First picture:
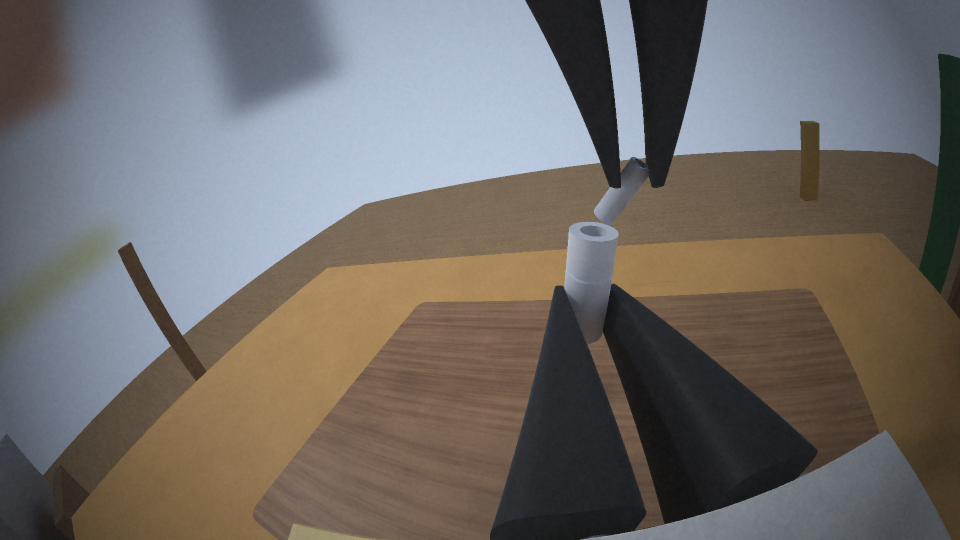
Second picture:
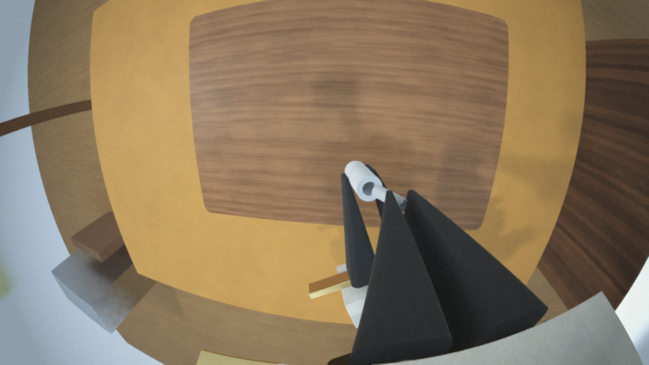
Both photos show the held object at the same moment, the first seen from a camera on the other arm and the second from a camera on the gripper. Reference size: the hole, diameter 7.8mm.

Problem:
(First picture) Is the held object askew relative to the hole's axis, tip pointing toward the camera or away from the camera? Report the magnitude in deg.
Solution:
away, 7°
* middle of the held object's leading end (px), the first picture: (603, 216)
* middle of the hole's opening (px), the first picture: (593, 230)
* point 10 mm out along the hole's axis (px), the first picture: (597, 196)
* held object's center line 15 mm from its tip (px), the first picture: (634, 174)
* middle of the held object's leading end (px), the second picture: (376, 190)
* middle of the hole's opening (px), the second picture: (369, 188)
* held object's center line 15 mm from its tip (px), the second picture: (398, 202)
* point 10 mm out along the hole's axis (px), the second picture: (375, 195)
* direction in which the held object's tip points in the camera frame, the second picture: [-0.55, -0.36, 0.75]
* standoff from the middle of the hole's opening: 4.3 mm
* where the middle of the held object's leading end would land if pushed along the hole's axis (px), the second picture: (373, 187)
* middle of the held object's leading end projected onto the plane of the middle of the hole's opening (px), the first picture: (601, 231)
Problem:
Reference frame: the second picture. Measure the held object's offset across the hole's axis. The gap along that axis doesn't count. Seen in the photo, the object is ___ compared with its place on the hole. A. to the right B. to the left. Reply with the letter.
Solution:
A
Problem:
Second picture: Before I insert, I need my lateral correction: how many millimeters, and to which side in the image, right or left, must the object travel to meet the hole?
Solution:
2.2 mm, left
